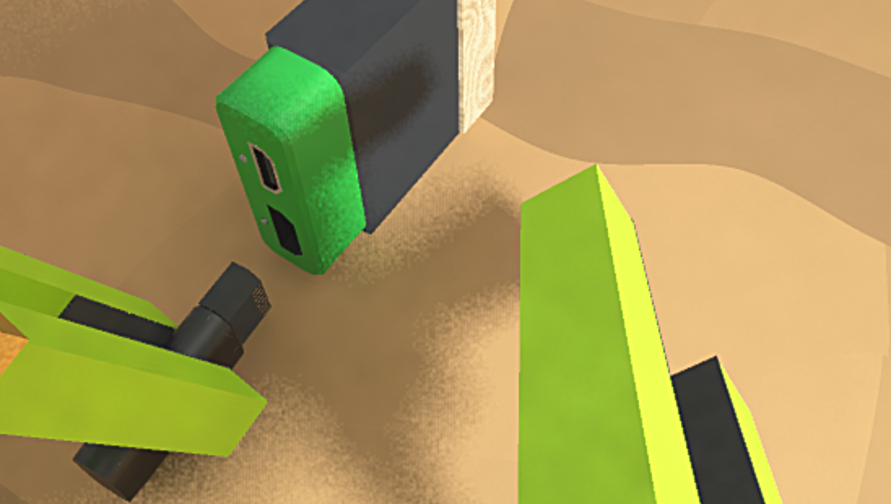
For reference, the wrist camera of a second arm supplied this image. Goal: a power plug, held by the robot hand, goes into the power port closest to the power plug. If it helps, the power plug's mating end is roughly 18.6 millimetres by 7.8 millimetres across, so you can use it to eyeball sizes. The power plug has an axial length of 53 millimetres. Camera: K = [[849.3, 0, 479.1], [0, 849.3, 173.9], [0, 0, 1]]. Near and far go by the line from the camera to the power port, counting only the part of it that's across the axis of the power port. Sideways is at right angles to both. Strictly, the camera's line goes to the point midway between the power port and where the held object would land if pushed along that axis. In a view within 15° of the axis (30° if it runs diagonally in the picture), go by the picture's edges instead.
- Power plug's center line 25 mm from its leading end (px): (188, 371)
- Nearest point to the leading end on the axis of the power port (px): (248, 273)
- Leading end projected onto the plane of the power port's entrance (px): (290, 247)

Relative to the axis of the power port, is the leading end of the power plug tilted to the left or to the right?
Left
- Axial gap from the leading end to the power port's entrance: 13.9 mm

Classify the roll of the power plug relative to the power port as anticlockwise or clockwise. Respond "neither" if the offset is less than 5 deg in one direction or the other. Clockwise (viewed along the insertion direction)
neither
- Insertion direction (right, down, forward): [0.54, -0.66, 0.52]

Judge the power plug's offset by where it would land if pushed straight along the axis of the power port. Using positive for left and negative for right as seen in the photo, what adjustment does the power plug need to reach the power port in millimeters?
+3.3 mm
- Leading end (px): (253, 287)

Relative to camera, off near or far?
Far

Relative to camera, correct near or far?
Near
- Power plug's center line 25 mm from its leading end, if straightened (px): (180, 366)
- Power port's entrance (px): (286, 233)
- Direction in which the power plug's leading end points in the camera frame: [0.46, -0.70, 0.54]
